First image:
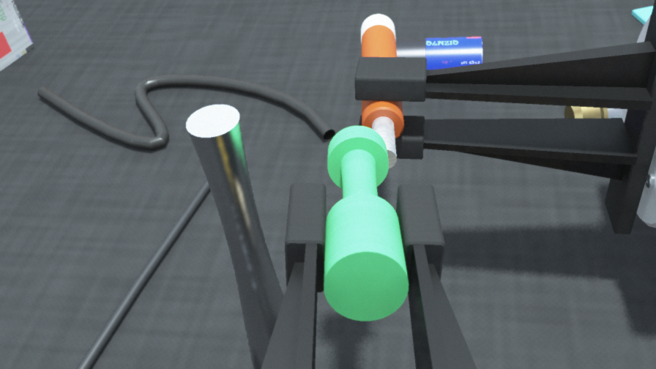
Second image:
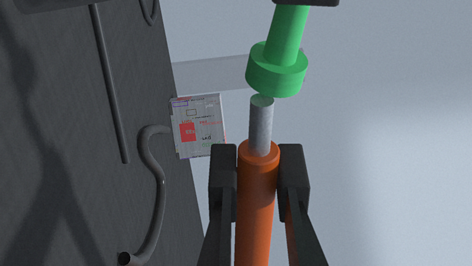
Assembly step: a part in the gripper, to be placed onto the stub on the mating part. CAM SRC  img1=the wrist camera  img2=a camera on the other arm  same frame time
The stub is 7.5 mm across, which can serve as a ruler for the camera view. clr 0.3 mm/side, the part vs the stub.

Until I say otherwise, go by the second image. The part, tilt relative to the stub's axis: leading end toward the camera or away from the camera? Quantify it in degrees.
away, 1.2°
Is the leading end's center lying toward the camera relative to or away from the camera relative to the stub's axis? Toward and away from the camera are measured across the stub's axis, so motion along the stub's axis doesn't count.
away
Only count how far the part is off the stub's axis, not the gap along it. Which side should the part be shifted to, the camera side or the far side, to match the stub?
The camera side, 8.8 mm.
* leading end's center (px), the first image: [357, 152]
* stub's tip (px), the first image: [384, 159]
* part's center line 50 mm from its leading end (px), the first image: [362, 237]
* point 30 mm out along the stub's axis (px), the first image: [387, 218]
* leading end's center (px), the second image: [272, 80]
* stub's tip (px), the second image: [262, 99]
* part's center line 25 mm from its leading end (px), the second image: [291, 10]
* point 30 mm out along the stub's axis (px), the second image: [268, 9]
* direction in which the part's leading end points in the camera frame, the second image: [-0.17, 0.74, 0.65]
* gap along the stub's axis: 1.5 mm
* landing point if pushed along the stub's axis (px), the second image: [272, 84]
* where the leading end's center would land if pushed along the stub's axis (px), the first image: [357, 150]
